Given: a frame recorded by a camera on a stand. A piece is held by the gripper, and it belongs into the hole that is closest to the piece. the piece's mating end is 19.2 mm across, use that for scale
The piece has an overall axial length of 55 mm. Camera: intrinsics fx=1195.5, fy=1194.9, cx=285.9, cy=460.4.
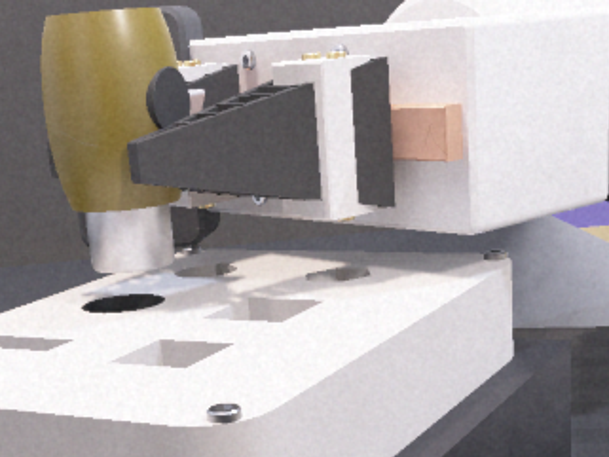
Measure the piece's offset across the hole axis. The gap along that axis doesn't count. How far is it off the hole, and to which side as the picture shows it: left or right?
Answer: 4 mm to the right
